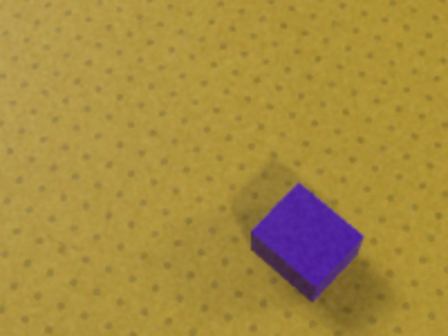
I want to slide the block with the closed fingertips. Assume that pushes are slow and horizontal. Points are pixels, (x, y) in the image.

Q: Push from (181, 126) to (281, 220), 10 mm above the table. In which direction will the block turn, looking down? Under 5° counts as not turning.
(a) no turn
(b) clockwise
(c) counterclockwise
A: a
